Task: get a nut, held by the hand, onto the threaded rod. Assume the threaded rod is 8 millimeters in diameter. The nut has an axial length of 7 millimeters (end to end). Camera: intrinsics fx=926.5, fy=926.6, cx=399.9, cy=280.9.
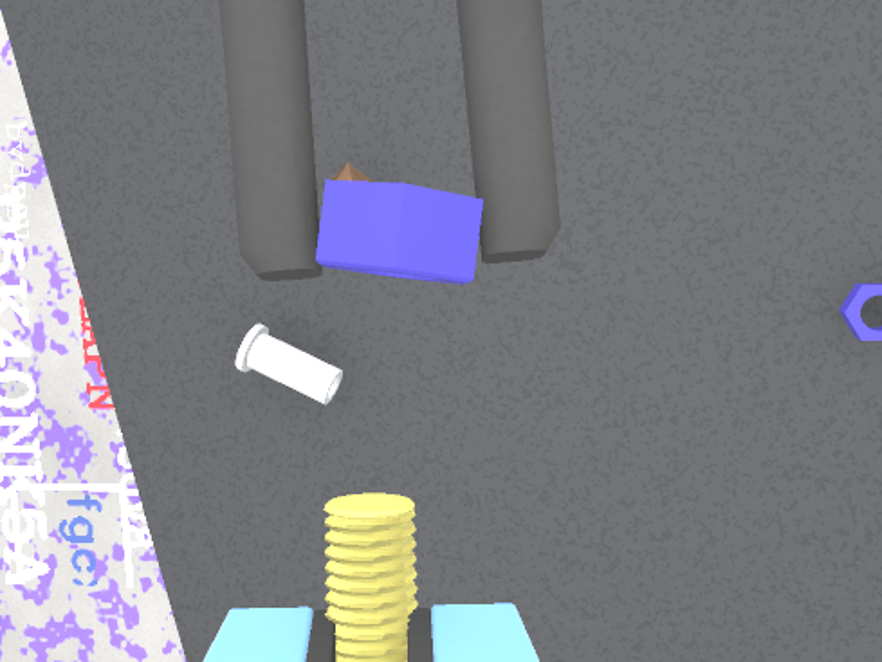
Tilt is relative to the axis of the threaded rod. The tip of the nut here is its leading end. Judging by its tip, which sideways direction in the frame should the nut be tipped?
Right
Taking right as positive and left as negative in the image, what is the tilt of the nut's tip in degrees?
-8°
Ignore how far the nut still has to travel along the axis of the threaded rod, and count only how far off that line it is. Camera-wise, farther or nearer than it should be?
Nearer
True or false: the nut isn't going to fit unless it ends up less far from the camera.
False
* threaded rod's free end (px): (369, 502)
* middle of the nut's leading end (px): (394, 274)
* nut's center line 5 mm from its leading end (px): (401, 216)
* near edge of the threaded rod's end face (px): (369, 512)
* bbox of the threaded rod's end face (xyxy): [324, 492, 413, 512]
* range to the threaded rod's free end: 8.2 cm
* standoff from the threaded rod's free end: 1.94 cm
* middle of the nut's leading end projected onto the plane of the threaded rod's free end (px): (398, 505)
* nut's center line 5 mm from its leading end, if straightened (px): (393, 215)
